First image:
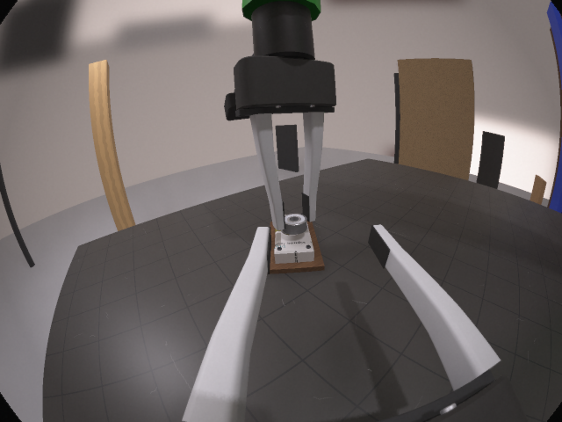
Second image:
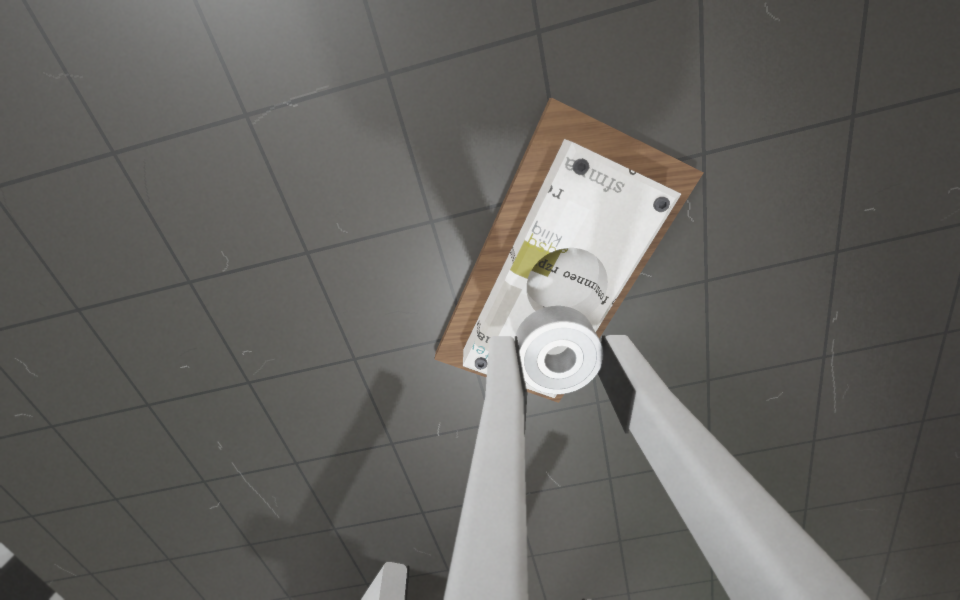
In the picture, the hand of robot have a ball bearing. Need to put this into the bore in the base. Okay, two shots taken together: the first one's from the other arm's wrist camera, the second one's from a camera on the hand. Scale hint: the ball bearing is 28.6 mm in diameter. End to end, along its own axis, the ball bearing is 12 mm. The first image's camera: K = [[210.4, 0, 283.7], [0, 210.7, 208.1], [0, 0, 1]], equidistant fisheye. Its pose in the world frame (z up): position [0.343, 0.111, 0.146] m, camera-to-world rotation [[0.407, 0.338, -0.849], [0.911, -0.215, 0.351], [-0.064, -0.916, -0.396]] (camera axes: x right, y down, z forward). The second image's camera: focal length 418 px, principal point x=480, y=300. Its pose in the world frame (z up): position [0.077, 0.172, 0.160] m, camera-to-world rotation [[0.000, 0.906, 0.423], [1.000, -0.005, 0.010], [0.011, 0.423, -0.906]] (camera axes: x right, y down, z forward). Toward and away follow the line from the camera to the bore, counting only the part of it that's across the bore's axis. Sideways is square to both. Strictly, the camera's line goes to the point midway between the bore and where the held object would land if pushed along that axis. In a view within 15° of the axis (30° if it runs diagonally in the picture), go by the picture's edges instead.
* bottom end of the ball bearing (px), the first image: x=294, y=228
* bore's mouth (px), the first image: x=292, y=229
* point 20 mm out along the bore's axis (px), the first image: x=291, y=214
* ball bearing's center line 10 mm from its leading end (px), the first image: x=294, y=220
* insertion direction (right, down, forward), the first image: [0.06, 0.92, 0.40]
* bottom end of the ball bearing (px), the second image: x=554, y=341
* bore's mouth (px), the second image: x=566, y=286
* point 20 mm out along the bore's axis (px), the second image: x=579, y=311
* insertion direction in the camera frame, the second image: [-0.01, -0.42, 0.91]
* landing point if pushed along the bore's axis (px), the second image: x=549, y=327
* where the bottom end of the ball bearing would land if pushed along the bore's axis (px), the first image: x=294, y=236
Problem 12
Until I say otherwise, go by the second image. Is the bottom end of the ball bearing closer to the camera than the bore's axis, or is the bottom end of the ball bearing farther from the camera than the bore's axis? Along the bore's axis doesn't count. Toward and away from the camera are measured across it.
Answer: farther
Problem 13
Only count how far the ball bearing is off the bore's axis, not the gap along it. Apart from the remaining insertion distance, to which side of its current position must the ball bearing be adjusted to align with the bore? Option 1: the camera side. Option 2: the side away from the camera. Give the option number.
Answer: 1
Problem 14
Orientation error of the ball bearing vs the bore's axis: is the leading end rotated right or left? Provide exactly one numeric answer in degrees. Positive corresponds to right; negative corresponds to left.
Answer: 0
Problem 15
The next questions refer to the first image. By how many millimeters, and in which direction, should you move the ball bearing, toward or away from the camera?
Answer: 17 mm away from the camera
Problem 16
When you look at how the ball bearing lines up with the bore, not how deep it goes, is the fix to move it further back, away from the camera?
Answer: Yes
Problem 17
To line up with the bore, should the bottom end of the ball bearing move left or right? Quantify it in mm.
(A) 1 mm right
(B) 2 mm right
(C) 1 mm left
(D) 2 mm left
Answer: D
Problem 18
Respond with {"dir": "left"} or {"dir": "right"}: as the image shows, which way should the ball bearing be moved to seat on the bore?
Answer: {"dir": "left"}
